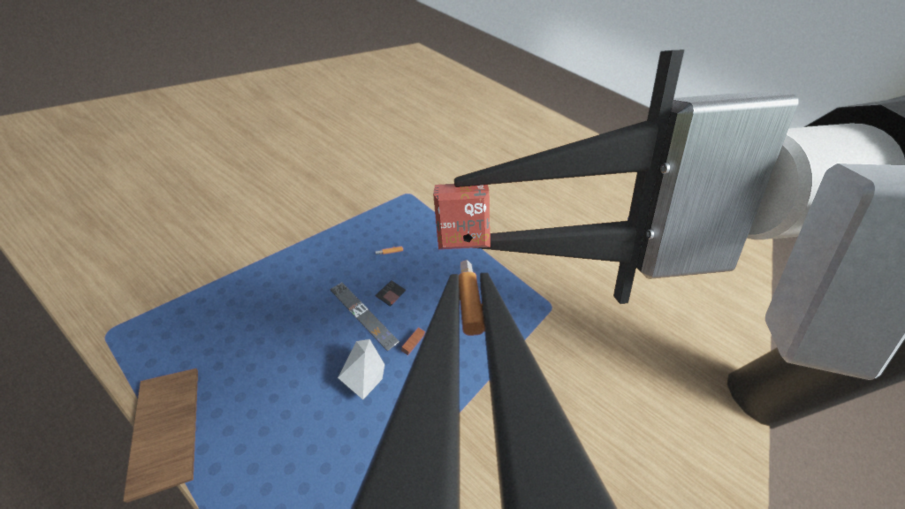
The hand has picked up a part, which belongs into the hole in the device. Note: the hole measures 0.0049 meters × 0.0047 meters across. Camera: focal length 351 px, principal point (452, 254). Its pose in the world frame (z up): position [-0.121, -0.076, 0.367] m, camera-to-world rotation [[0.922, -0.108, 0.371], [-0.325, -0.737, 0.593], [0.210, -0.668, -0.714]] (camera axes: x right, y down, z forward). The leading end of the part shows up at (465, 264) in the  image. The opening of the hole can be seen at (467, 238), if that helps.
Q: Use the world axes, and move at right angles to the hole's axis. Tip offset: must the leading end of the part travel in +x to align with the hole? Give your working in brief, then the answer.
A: Move right ≈ 1.5 mm, along [0.91, -0.32, 0.27]
Move away from the camera ≈ 3.6 mm, along [0.14, -0.37, -0.92]
x: 1.5 × 0.91 + 3.6 × 0.14 = 1.9 mm
Answer: yes
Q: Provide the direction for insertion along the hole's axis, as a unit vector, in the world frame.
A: [0.39, 0.87, -0.30]
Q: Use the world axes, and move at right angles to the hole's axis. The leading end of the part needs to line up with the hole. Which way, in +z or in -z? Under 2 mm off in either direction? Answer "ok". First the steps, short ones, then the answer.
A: Move right ≈ 1.5 mm, along [0.91, -0.32, 0.27]
Move away from the camera ≈ 3.6 mm, along [0.14, -0.37, -0.92]
z: 1.5 × 0.27 + 3.6 × -0.92 = -2.9 mm
Answer: -z
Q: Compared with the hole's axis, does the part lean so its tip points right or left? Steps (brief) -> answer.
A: Tip at (465, 264)
30 mm back along its center line: (471, 311)
If it were straight, that would be at (466, 311)
The difference has a component of 4.7 px right
At about 3.08 px/mm, that's 4.7 / 3.08 = 1.5 mm
Its tail end leans asin(1.5 / 30) = 3° that way, so its tip points left
Answer: left
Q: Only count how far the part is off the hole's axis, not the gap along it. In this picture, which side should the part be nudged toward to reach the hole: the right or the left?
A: It should be nudged toward the right.
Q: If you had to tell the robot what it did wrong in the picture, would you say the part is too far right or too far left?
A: I'd say it's too far left.
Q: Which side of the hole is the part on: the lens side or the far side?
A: the lens side
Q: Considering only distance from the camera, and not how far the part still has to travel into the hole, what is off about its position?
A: It is too close to the camera
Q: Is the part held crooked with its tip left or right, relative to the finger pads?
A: left
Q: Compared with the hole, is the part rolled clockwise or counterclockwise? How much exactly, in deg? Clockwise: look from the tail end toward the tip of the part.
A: Can't tell exactly from this view: somewhere between 17 deg clockwise and 11 deg counterclockwise. A closer look or another angle would help.
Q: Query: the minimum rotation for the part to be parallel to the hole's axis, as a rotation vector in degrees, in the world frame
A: [0, -1, -3]
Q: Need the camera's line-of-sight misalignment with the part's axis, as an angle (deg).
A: 31
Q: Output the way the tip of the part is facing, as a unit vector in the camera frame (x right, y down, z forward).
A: [-0.04, -0.49, 0.87]
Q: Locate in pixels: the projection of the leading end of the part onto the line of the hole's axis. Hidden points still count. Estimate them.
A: (469, 272)
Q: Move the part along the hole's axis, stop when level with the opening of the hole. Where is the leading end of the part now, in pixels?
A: (464, 231)
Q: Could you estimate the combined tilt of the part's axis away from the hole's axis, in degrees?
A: 3
